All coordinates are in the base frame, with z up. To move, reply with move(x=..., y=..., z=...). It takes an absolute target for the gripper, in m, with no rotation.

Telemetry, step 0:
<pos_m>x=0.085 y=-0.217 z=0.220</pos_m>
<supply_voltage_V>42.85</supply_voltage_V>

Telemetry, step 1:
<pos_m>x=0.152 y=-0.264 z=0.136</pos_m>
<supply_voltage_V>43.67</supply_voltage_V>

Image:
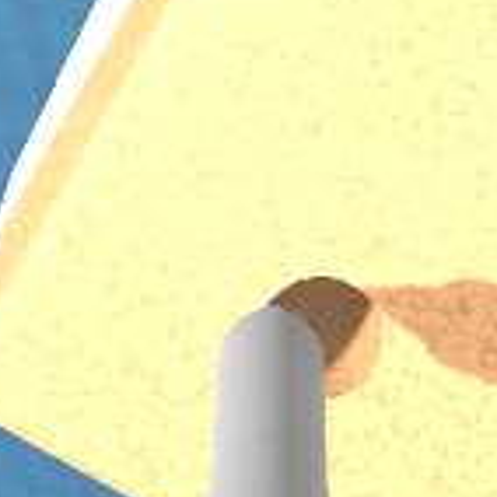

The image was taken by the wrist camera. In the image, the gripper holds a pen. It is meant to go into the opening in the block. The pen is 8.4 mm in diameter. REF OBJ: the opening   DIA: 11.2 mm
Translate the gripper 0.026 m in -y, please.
move(x=0.152, y=-0.290, z=0.136)
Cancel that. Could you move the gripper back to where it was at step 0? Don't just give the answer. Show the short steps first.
Now at x=0.152 y=-0.264 z=0.136
Move by x=-0.067 y=0.047 z=0.084
x: 0.152 - 0.067 = 0.085
y: -0.264 + 0.047 = -0.217
z: 0.136 + 0.084 = 0.220
Final answer: move(x=0.085, y=-0.217, z=0.220)
